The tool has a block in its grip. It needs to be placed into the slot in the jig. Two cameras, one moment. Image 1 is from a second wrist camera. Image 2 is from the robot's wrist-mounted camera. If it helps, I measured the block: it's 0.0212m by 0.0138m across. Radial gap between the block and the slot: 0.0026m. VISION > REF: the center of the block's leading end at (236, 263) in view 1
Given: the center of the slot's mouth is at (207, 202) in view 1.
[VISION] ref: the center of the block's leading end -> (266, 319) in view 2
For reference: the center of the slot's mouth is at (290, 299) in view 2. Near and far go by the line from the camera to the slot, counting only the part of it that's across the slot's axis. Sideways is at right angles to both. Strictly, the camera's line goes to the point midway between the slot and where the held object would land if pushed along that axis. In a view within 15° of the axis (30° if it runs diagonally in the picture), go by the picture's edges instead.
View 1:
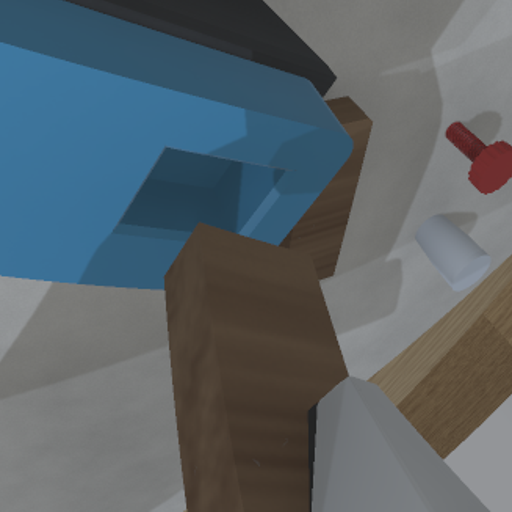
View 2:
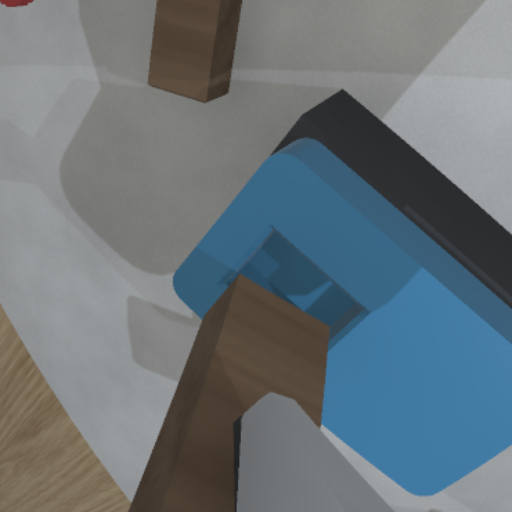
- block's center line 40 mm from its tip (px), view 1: (280, 475)
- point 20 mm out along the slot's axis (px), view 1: (248, 290)
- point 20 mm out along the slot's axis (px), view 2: (256, 343)
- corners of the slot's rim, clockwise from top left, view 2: (270, 232), (362, 312), (307, 361), (223, 285)
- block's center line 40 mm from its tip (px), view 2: (227, 482)
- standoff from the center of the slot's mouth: 13.1 mm
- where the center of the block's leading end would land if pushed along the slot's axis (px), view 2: (288, 292)
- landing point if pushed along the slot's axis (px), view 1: (210, 207)

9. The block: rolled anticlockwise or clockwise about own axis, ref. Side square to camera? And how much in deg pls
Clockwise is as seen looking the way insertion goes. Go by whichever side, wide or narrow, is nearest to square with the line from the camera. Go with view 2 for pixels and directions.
clockwise, 23.9°

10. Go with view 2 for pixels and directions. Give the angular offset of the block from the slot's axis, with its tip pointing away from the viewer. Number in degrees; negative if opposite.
-2.5

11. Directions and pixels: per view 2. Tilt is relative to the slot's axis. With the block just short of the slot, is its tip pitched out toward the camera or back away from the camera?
Out toward the camera

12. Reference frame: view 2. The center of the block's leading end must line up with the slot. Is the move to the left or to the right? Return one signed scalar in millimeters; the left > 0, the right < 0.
-1.4

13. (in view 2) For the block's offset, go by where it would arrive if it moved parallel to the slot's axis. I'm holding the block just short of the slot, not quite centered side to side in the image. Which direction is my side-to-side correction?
Rightward.

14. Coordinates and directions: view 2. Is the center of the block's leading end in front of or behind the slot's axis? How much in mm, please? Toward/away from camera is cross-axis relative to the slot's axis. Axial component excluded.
in front, 1.3 mm

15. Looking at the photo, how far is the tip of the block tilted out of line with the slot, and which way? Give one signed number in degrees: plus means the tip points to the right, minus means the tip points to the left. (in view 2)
-16.4°

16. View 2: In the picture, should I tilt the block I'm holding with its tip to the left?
No

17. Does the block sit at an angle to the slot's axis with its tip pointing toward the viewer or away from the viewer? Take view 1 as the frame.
away

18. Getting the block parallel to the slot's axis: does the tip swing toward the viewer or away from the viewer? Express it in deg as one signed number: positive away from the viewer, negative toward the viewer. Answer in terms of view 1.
-12.5
